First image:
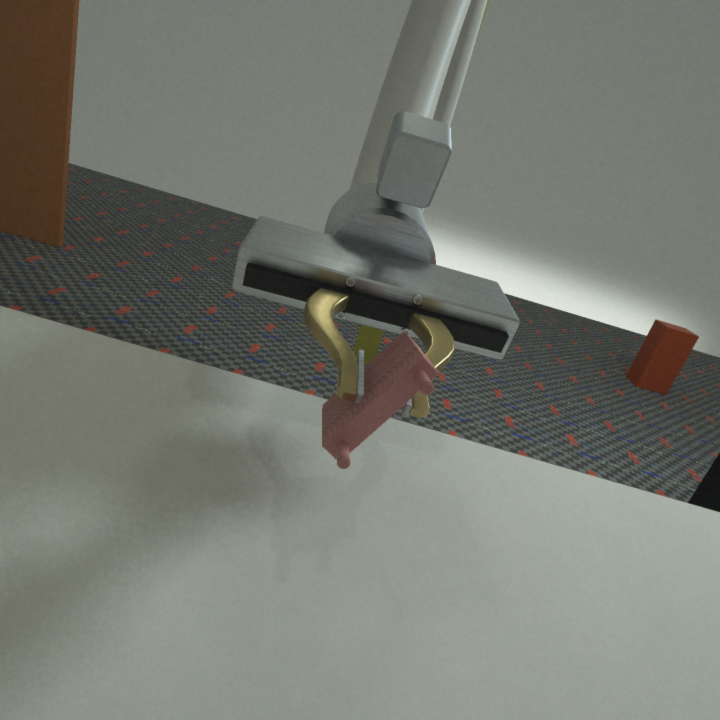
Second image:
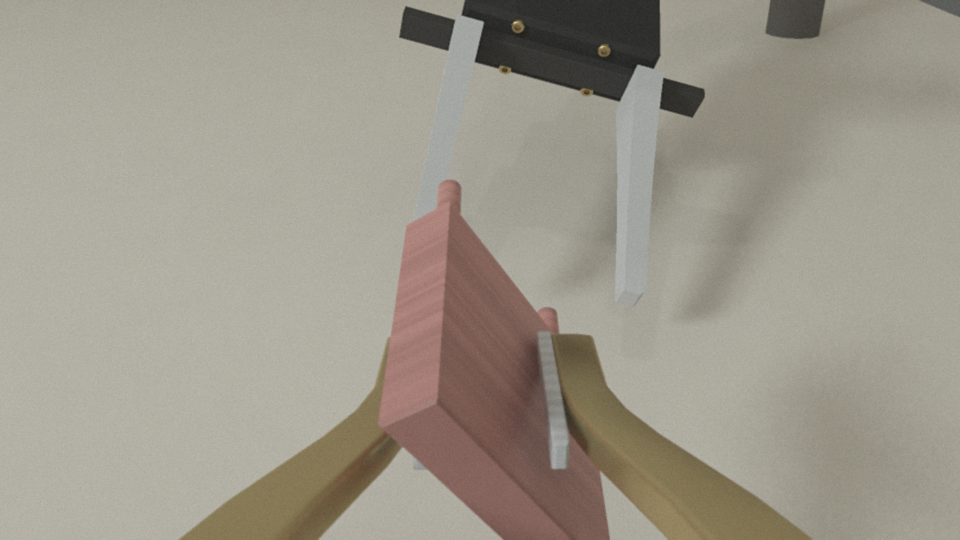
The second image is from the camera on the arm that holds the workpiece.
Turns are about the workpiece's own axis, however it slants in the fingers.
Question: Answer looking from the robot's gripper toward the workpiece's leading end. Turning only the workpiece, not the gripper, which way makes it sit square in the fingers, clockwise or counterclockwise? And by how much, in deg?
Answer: 32 deg clockwise
